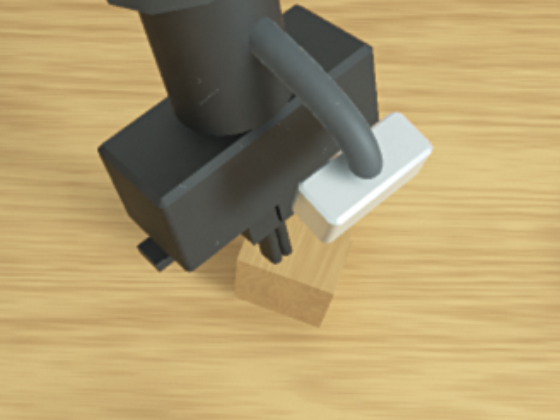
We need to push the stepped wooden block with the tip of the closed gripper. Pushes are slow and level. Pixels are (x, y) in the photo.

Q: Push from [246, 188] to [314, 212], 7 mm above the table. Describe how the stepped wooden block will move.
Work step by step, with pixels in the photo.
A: In the photo, it goes mostly right.
The center of mass is at [294, 259]. Projected to the push's height, it's at [291, 270].
The push's line passes above the center of mass.
Pushing right, above the center of mass, turns it clockwise.
Answer: It slides, and turns clockwise by about 30° (seen from above).
